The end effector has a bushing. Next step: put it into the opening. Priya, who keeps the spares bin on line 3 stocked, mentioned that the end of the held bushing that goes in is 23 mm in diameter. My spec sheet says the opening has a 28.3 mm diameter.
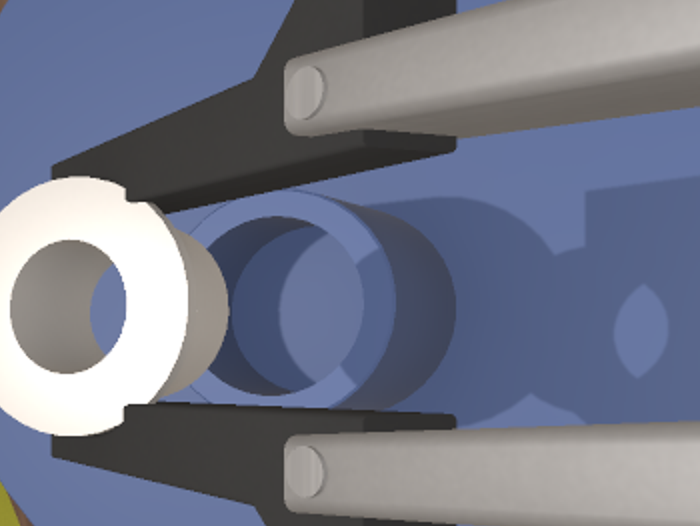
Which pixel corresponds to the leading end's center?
(144, 311)
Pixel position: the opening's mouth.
(269, 306)
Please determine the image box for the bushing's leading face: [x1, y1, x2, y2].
[68, 224, 228, 398]
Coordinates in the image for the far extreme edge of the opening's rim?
(185, 300)
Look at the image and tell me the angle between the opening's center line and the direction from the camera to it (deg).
23°
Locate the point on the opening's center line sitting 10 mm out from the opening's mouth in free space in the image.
(241, 303)
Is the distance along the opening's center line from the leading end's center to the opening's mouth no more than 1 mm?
no
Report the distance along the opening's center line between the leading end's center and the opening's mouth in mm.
40.0 mm
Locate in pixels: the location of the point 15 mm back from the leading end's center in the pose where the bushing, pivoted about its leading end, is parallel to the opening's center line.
(84, 307)
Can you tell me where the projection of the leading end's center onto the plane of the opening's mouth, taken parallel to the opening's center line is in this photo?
(269, 320)
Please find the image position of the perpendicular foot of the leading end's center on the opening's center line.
(143, 295)
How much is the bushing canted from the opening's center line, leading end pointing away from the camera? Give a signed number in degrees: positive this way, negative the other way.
0
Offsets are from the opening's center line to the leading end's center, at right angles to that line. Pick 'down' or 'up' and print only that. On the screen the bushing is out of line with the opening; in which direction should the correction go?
up
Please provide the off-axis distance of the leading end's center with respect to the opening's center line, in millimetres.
2.2 mm
